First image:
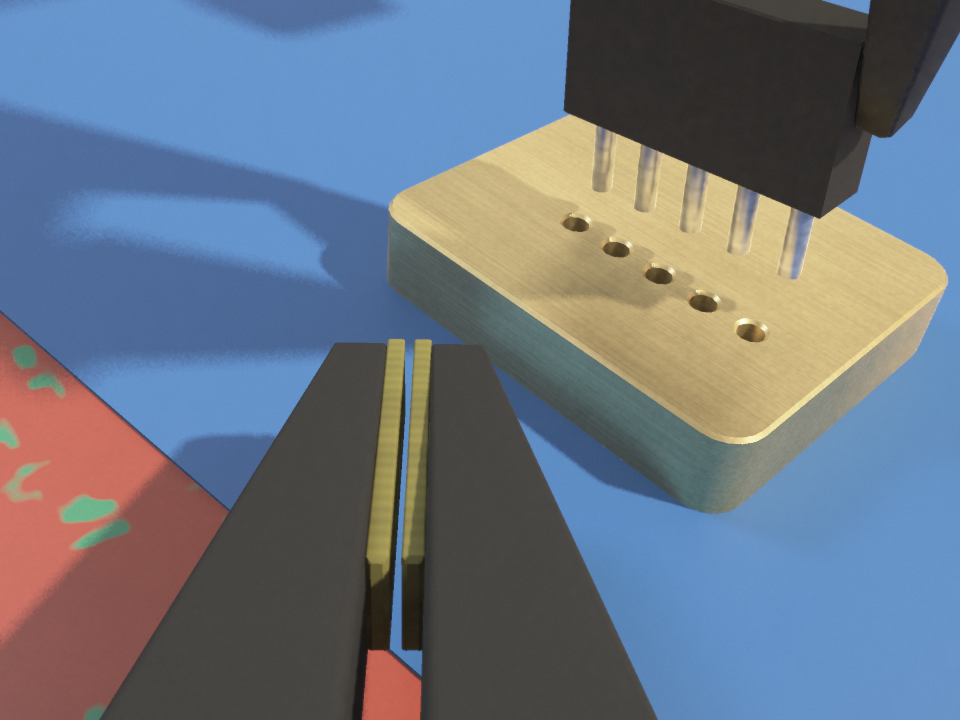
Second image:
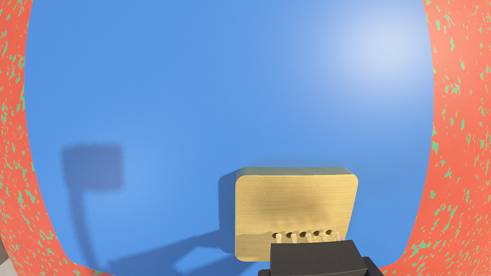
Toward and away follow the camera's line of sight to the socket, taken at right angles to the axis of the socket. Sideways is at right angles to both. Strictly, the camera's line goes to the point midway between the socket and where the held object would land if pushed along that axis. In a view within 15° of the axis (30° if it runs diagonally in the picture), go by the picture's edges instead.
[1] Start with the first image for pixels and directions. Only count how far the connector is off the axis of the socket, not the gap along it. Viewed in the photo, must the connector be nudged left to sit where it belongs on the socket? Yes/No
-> Yes

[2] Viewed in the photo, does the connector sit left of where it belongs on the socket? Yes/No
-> No

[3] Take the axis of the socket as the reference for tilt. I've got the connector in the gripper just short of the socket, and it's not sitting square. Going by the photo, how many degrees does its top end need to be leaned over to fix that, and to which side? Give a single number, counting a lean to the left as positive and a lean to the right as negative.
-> -5°

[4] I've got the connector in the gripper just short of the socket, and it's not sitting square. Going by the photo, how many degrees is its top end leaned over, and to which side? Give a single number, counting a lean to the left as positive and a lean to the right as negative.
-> 5°

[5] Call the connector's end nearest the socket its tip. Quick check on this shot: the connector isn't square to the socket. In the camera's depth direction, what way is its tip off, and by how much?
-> Toward the camera, 2°

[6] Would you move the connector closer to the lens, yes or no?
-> Yes

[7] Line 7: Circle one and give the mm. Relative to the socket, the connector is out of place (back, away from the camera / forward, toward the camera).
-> Back, away from the camera, 4 mm
